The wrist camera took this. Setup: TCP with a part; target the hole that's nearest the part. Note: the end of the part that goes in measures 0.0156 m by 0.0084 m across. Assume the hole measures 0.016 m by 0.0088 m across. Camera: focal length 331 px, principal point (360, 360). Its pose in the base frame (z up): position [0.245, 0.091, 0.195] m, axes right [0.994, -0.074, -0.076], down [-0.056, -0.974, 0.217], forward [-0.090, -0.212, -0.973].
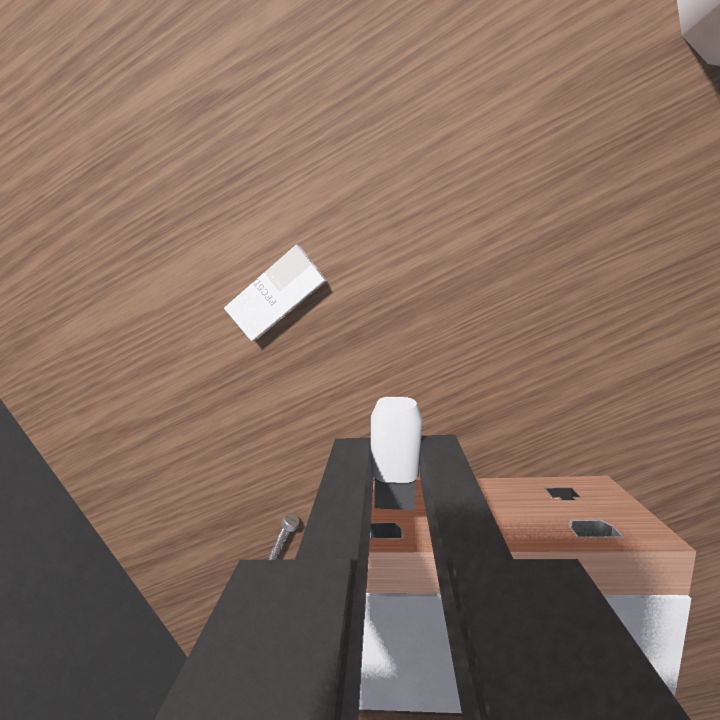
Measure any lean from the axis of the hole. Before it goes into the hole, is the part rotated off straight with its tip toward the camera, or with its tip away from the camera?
It's rotated with its tip away from the camera.
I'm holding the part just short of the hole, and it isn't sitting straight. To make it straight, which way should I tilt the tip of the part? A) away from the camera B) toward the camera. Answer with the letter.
B
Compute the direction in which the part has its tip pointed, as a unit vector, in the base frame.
[-0.07, -0.99, -0.12]
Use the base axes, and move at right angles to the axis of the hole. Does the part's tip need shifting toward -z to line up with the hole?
yes
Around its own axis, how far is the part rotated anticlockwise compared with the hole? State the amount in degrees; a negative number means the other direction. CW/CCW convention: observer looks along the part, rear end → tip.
0.0
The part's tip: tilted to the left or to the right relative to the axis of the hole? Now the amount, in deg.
left, 3.7°
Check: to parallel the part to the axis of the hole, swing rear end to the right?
no
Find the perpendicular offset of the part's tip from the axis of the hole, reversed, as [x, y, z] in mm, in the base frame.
[-5.8, 0.0, -4.2]
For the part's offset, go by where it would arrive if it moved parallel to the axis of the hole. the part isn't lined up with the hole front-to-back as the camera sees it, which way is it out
forward, toward the camera
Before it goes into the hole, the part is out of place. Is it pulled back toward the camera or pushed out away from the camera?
Pulled back
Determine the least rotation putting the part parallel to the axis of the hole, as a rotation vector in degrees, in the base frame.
[-7, 0, 4]
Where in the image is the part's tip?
(394, 501)
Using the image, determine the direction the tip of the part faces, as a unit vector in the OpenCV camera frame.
[0.01, 0.94, 0.34]
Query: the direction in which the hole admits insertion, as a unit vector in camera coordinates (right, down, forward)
[0.07, 0.97, 0.21]
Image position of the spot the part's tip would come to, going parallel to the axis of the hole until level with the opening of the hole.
(396, 537)
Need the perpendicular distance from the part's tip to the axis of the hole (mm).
7 mm
